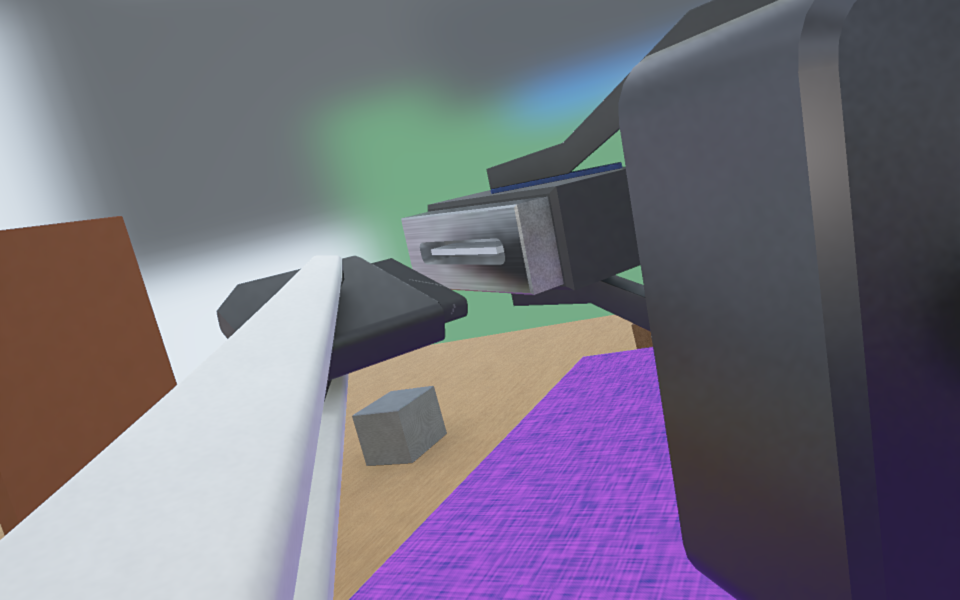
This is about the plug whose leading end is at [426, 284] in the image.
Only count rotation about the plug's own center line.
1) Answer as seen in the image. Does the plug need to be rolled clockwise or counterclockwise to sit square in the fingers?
Clockwise

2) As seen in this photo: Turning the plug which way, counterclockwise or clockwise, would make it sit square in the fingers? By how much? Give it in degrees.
Clockwise, 3 degrees

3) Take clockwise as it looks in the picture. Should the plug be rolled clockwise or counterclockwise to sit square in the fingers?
Clockwise
